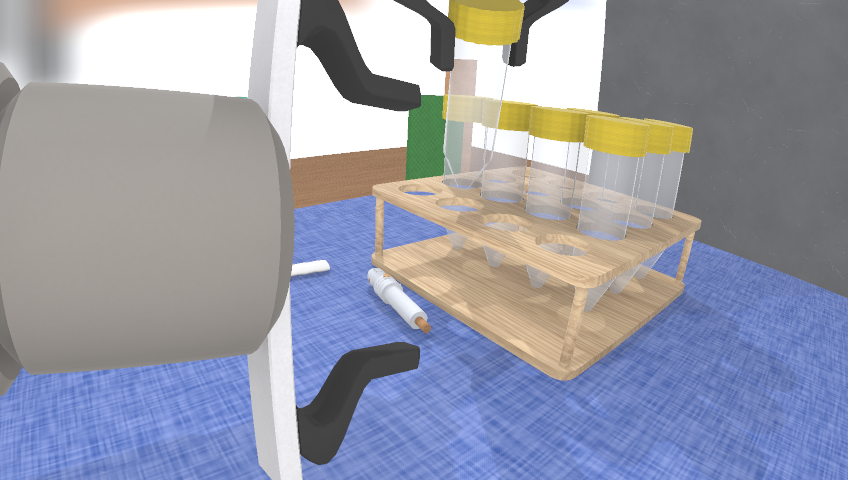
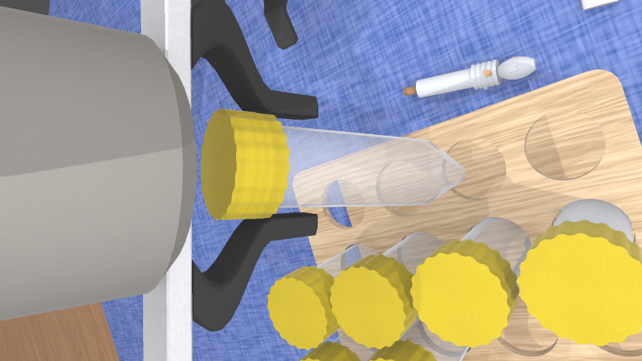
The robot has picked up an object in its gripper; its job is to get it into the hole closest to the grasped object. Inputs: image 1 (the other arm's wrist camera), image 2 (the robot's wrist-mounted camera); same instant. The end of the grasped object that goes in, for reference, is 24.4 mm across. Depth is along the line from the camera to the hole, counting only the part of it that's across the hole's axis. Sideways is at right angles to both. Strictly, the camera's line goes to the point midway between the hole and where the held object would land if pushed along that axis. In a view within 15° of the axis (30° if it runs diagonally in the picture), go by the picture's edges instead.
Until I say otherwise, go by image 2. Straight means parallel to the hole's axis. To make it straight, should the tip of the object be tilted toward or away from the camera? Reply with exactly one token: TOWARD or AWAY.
AWAY
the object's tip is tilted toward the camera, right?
yes
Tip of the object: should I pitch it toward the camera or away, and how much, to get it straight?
Away, 16.7°
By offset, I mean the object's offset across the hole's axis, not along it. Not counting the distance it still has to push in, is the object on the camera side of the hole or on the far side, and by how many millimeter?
On the far side, 2.1 mm.
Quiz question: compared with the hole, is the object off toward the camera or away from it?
Away from it
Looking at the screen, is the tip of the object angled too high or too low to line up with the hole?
Too low
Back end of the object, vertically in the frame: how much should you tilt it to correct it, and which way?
19.0°, down
